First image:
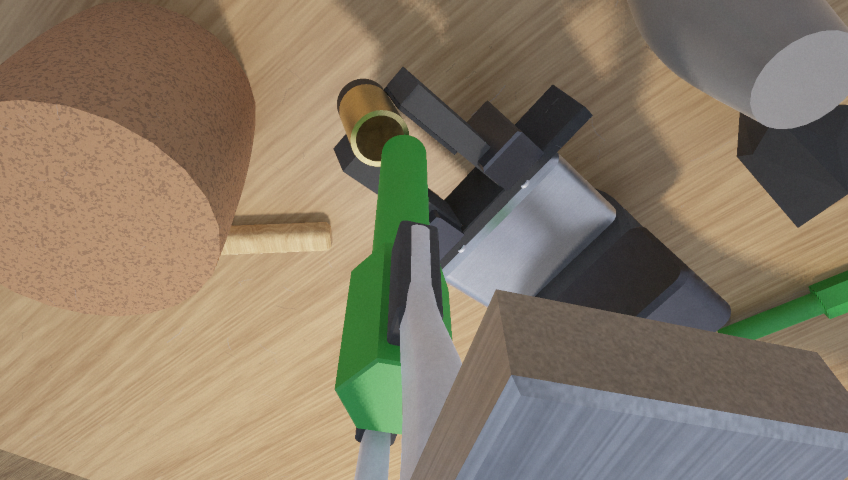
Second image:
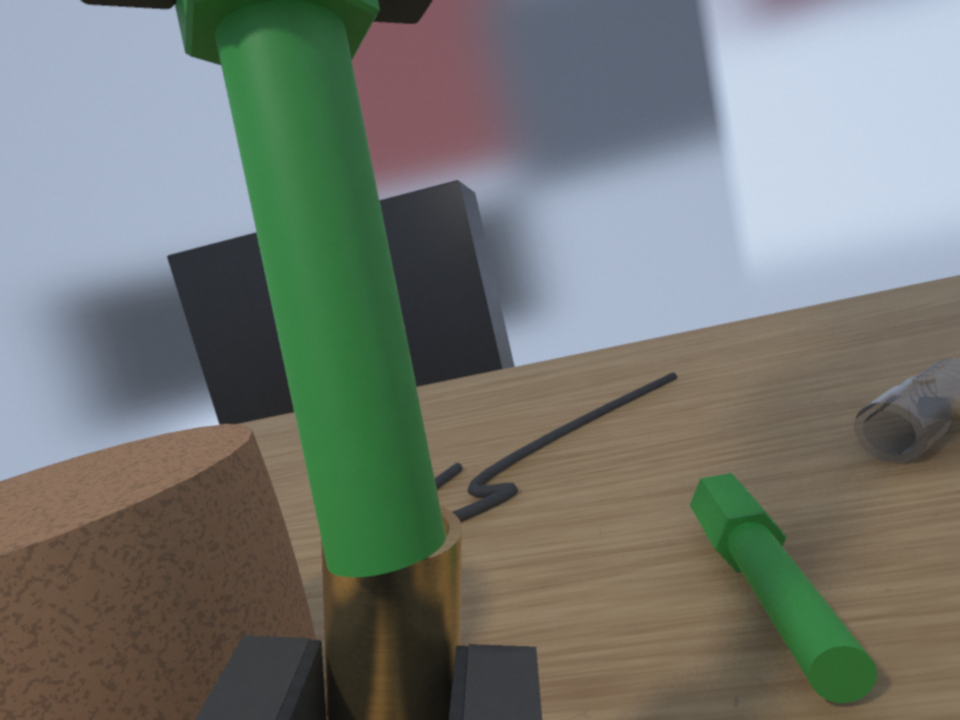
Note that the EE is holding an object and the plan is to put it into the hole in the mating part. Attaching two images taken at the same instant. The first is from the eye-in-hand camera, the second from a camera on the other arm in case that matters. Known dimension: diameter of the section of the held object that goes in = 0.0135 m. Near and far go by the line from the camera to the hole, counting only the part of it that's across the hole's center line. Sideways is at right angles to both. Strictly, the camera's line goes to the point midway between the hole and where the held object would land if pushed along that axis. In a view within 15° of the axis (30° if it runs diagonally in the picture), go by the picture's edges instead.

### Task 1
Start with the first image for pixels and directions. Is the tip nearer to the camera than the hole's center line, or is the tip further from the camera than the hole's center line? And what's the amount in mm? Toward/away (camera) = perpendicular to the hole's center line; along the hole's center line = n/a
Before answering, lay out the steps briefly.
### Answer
The first image: tip at (404,155), hole at (380,139)
The second image: tip at (387,549), hole at (392,528)
Let g be the gap along the axis, d the offset away from the first image's camera, and s the offset to the right in the first image
s ≈ 4.0 mm
In the first image it looks 7.5 mm out along the axis: 0.41 g + 0.91 d - 0.03 s = 7.5
In the second image it looks -2.3 mm out along the axis: 0.89 g - 0.39 d - 0.24 s = -2.3
Solving: g = 1.8 mm, d = 7.6 mm
=> Further, 7.6 mm

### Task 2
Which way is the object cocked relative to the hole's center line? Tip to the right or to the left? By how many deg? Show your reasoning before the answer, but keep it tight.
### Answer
Tip at (404,155)
50 mm back along its center line: (401,257)
If it were straight, that would be at (453,242)
The difference has a component of 53.5 px to the left
At about 4.38 px/mm, that's 53.5 / 4.38 = 12.2 mm
Its tail end leans asin(12.2 / 50) = 14° that way, so its tip points to the right
=> Right, 14 degrees

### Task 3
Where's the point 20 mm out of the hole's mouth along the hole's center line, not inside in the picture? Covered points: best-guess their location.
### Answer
(394,167)

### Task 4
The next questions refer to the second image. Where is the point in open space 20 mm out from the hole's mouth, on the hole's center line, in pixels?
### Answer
(391,375)

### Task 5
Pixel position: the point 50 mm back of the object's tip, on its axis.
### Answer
(296,105)

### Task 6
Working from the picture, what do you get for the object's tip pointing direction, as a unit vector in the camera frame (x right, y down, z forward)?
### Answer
[0.19, 0.98, 0.06]

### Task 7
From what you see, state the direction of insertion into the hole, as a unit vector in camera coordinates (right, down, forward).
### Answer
[-0.02, 0.98, 0.20]

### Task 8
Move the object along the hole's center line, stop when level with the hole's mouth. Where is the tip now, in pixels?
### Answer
(387,564)

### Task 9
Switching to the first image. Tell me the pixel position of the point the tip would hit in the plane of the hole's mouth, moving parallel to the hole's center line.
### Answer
(402,152)

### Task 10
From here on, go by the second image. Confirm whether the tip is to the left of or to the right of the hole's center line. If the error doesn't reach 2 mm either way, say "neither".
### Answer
neither

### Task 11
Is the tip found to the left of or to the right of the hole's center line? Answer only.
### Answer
Left

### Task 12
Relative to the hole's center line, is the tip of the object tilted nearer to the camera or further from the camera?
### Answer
Nearer
